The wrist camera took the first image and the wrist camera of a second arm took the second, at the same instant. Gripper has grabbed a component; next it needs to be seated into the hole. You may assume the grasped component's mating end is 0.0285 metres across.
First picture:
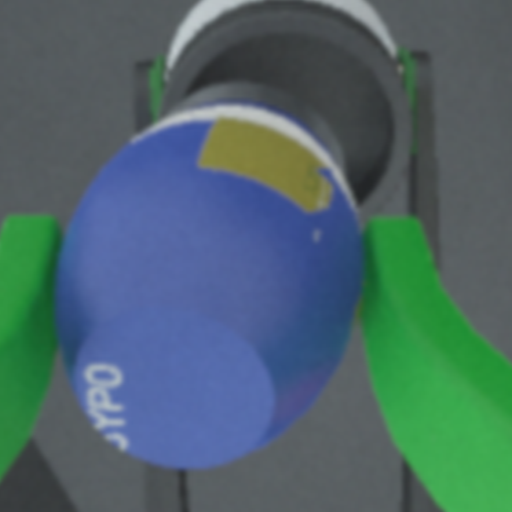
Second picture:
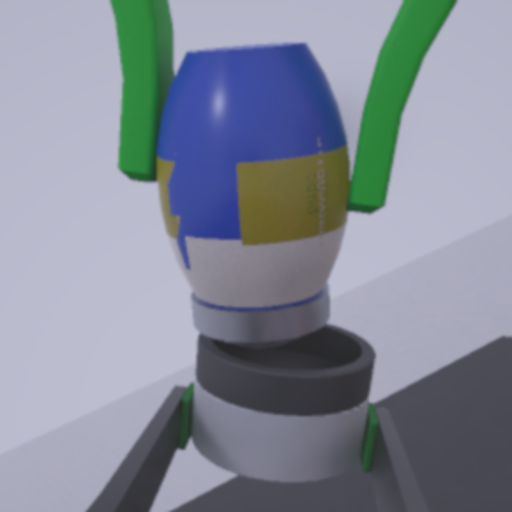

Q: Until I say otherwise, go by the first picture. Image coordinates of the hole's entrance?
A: x=285, y=136

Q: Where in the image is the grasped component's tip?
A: x=251, y=159

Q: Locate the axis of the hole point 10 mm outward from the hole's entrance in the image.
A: x=287, y=164

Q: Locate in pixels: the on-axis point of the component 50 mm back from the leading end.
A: x=184, y=357

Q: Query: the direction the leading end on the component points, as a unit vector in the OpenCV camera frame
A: [0.17, -0.48, 0.86]

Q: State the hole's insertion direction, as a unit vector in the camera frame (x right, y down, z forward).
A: [0.03, -0.46, 0.89]

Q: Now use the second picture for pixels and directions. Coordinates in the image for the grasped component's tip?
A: x=262, y=338

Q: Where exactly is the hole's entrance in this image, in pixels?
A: x=286, y=342

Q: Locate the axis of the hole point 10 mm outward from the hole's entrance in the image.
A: x=291, y=297

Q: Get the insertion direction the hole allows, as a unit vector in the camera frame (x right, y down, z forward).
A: [-0.08, 0.91, 0.42]

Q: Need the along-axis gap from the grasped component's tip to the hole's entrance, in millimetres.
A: 1 mm

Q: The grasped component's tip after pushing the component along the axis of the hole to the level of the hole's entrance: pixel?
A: x=261, y=344

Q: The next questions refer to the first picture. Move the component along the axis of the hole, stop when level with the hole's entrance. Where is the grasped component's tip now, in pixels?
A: x=251, y=156

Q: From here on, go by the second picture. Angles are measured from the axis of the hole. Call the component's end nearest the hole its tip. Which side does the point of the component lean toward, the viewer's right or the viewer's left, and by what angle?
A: The viewer's right, 8°

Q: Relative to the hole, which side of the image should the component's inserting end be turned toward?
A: Left

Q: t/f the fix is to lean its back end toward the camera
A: false

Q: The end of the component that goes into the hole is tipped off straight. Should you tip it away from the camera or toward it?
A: toward

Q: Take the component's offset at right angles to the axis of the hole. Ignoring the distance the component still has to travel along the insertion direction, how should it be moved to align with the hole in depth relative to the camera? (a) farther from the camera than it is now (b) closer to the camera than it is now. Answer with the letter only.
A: a

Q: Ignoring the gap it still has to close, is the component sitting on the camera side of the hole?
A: Yes

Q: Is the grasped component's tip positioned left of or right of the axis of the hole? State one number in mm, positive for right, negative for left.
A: -5

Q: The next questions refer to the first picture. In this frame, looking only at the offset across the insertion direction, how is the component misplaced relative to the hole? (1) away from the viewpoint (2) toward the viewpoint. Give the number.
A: 1
